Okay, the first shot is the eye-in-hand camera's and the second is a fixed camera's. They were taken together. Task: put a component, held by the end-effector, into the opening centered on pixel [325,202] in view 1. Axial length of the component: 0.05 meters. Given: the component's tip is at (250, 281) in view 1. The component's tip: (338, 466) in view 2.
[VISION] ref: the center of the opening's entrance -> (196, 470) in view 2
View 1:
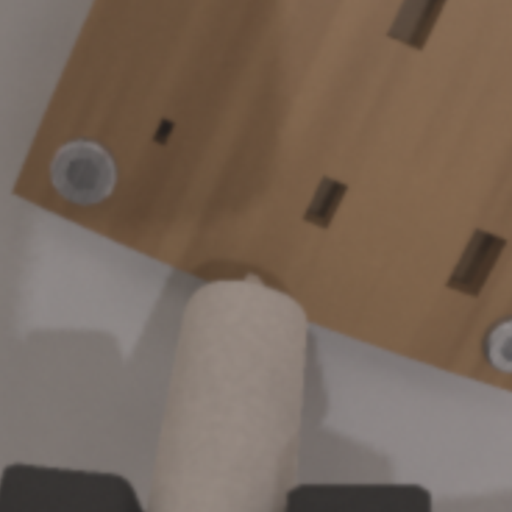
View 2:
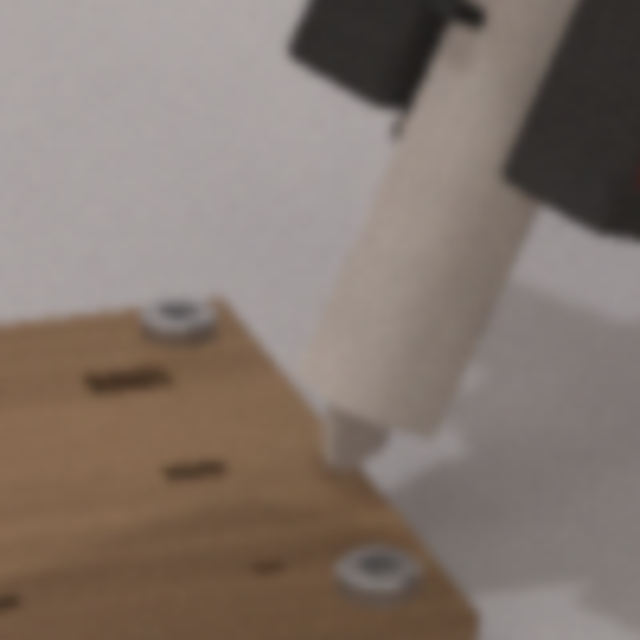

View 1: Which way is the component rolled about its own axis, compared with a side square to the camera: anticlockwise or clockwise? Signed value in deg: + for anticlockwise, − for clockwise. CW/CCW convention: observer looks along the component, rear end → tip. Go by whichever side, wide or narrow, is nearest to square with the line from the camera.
-13
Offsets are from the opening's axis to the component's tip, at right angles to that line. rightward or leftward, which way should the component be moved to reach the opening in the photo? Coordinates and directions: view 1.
rightward
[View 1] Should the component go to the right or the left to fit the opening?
It should go to the right.
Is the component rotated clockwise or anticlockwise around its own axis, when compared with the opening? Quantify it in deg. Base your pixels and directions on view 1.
5° anticlockwise
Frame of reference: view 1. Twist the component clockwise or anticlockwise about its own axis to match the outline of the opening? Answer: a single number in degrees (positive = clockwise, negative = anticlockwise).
5
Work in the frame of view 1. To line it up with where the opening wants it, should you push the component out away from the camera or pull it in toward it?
Pull in
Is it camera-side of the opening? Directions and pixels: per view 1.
No.
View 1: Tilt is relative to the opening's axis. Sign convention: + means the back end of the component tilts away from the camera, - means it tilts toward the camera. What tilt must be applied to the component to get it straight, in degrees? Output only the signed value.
-22
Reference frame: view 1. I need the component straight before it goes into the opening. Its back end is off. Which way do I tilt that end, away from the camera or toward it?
Toward the camera.
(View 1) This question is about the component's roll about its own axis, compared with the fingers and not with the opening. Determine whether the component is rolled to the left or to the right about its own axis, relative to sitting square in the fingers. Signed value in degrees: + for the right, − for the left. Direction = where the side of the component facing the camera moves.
24
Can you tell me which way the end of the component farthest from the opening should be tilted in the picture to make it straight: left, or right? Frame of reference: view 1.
Right
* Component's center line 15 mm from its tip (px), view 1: (232, 408)
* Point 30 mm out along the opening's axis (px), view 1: (370, 352)
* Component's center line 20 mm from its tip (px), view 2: (447, 222)
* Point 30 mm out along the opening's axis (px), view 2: (205, 92)
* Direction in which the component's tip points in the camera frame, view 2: [-0.40, 0.91, 0.12]
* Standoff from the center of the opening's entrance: 1 mm
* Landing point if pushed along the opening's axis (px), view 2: (338, 472)
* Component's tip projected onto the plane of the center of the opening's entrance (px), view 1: (250, 278)
